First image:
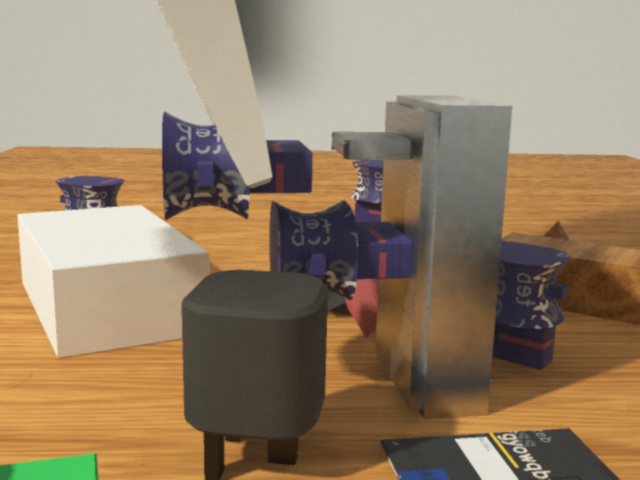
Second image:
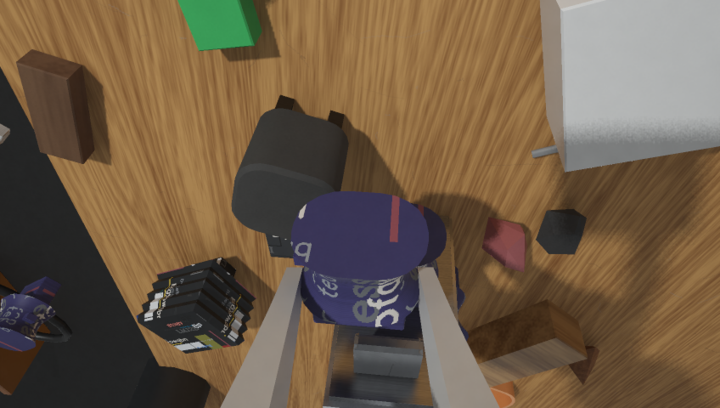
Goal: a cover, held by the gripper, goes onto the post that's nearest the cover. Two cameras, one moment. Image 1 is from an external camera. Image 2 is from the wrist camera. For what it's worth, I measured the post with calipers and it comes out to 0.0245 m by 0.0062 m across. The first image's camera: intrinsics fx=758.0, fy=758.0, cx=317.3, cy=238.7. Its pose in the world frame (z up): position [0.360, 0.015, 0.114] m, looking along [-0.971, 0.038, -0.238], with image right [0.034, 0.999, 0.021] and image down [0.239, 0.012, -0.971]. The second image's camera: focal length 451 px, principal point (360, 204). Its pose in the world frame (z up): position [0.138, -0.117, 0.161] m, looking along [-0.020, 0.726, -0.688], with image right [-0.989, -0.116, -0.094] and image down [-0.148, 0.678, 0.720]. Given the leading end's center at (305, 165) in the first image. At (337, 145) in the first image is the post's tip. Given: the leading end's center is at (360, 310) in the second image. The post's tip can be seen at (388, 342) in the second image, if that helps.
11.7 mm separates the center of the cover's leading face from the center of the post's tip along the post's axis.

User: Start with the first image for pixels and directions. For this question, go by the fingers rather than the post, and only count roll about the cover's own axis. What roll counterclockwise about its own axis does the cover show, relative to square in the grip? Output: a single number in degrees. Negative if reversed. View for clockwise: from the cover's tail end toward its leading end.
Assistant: -5
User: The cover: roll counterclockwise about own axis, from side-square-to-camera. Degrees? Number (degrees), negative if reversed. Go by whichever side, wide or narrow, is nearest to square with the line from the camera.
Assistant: -8
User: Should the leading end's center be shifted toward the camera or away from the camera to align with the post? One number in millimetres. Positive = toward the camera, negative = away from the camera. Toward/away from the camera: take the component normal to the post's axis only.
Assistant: -10
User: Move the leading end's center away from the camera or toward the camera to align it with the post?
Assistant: away
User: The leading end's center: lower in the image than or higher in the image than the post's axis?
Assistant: lower
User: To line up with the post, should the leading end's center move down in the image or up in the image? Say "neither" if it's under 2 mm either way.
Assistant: up
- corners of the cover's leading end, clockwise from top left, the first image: (299, 139), (312, 151), (312, 193), (298, 176)
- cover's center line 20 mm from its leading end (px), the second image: (360, 277)
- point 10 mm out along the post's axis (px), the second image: (389, 328)
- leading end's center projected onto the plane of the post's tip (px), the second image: (360, 327)
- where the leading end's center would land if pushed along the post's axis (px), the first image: (343, 165)
